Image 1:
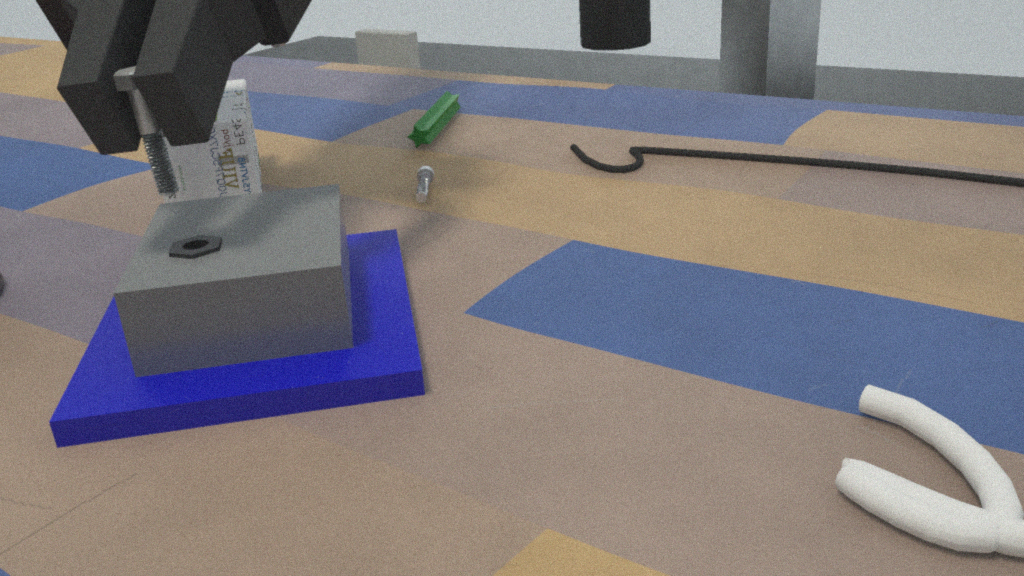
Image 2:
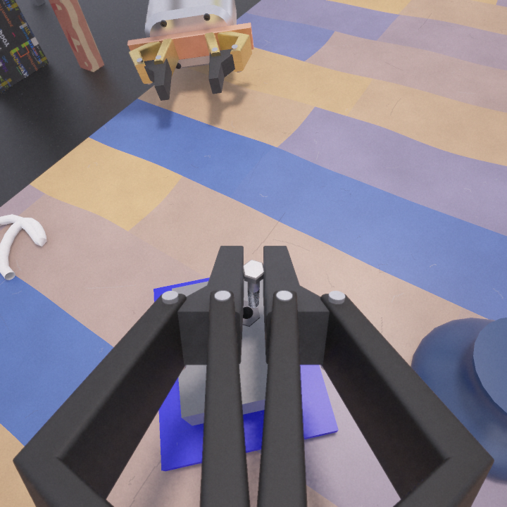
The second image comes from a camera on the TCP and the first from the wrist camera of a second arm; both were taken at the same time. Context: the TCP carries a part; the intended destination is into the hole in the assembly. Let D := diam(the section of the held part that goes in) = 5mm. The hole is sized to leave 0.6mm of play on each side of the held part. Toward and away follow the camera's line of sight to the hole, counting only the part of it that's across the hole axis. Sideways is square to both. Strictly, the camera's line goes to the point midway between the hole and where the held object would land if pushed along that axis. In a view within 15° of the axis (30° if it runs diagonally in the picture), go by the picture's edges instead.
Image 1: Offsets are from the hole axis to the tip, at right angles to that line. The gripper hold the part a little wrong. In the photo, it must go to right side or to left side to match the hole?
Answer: Right side

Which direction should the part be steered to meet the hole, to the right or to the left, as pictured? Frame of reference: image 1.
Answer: It should be steered to the right.

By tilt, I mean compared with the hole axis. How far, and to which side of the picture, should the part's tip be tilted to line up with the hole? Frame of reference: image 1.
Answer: 3.6° to the left

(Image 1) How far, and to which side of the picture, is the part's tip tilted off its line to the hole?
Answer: 3.6° to the right

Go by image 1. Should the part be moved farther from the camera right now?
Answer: No

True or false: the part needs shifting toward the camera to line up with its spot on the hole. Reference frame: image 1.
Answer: True

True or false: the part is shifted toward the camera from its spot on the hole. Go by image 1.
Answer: False
